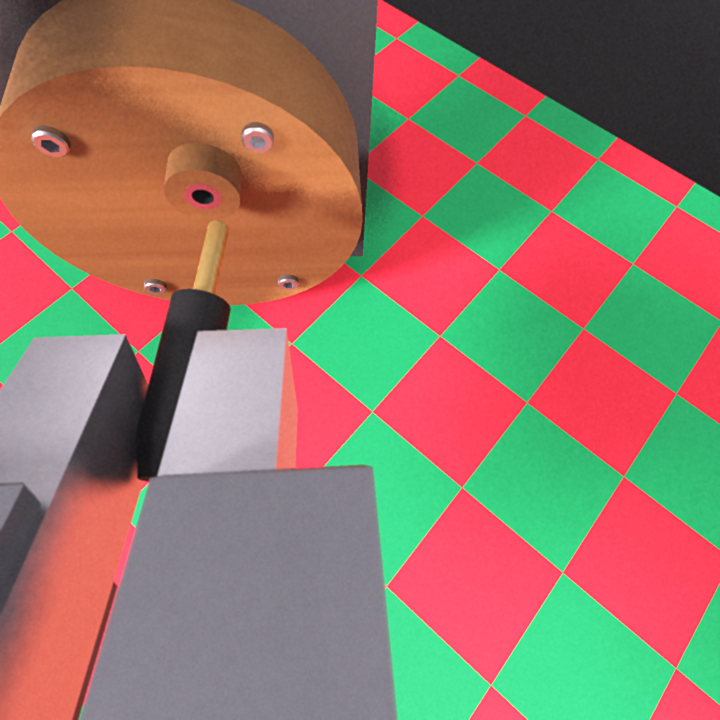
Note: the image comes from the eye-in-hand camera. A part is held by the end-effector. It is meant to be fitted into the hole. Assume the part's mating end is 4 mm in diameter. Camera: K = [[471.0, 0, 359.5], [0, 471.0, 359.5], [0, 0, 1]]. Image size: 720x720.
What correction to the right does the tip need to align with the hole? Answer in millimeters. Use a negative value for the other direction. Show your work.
Tip at (219, 225), hole at (202, 196)
Gap along the axis ≈ 6.9 mm
Pushed straight in, it lands at (221, 197)
Its miss has a component of 18.5 px to the right
Scale that way ≈ 5.27 px/mm
Offset = 18.5 / 5.27 = 3.5 mm
So: -3.5
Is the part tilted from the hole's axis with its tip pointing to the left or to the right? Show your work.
Tip at (219, 225)
30 mm back along its center line: (187, 365)
If it were straight, that would be at (209, 367)
The difference has a component of 22.6 px to the left
At about 6.15 px/mm, that's 22.6 / 6.15 = 3.7 mm
Its rear end leans asin(3.7 / 30) = 7° that way, so its tip points to the right
So: Right
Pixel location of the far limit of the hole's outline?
(202, 203)
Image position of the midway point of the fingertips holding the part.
(179, 377)
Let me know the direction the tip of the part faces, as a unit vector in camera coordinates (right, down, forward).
[0.06, -0.91, 0.40]
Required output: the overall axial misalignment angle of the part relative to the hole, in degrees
7°
